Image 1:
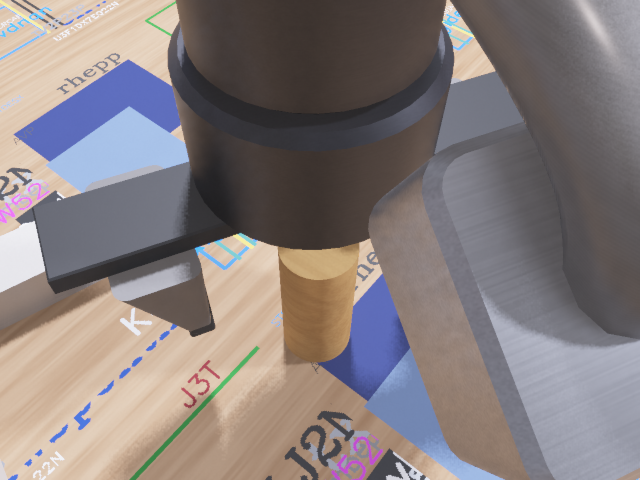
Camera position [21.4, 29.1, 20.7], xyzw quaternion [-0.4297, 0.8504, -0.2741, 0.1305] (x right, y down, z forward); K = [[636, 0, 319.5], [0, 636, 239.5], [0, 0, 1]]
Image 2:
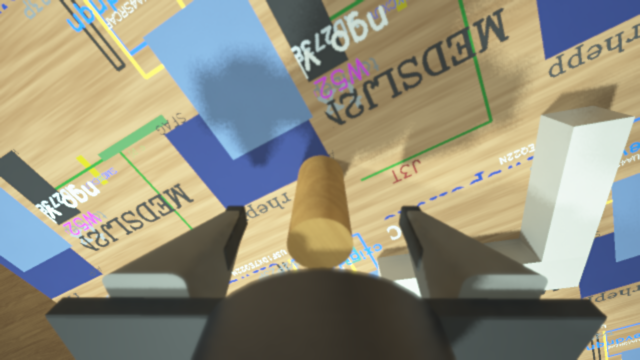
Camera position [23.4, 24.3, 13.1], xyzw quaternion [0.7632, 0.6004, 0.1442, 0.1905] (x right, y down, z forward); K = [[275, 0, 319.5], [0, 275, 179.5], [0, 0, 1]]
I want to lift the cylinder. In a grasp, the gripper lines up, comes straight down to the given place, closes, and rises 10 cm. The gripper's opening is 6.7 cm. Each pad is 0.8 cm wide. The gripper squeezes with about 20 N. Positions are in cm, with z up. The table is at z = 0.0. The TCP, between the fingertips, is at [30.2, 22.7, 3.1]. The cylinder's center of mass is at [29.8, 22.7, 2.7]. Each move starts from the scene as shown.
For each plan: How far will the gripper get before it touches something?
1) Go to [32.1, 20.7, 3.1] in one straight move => All the way
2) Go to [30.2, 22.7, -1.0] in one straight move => About 2.8 cm
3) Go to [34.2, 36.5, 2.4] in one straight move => About 2.1 cm
